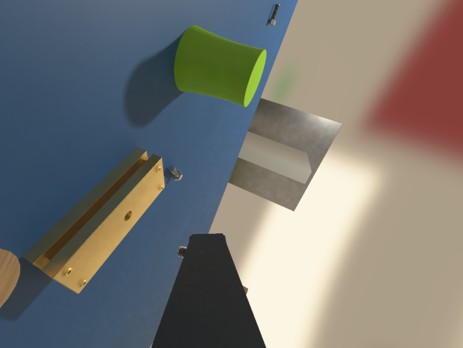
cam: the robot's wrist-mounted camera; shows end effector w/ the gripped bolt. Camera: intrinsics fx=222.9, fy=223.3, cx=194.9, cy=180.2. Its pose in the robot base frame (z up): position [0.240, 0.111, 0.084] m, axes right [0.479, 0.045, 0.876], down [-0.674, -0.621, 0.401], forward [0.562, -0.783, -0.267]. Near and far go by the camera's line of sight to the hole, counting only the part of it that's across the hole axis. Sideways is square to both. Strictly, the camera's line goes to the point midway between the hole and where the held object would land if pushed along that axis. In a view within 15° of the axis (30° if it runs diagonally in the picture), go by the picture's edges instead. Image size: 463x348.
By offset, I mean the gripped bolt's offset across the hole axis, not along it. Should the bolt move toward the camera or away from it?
away
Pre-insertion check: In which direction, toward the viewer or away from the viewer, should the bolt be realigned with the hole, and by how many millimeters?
Away from the viewer, 3 mm
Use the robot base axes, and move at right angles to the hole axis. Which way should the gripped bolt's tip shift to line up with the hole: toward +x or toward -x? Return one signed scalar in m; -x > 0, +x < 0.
-0.004
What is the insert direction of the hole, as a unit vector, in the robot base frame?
[0.00, 0.00, -1.00]
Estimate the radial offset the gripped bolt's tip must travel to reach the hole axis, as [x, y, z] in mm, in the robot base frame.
[4.0, -2.2, 0.0]
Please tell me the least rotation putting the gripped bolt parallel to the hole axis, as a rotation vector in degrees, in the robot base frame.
[11, -14, 0]
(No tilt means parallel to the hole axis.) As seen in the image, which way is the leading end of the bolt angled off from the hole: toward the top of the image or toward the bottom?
bottom
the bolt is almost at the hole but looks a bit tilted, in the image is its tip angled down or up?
its tip is angled down.
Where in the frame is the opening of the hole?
(128, 216)
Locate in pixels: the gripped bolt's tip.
(179, 251)
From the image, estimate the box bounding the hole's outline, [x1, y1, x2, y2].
[124, 210, 131, 221]
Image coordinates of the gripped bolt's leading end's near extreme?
(178, 250)
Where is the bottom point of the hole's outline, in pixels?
(125, 221)
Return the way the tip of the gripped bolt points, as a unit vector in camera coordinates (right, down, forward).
[-0.96, -0.11, 0.26]
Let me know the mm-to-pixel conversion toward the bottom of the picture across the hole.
1.7
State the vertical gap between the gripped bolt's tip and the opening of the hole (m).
0.039 m
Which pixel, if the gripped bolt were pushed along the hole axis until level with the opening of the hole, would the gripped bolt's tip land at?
(123, 219)
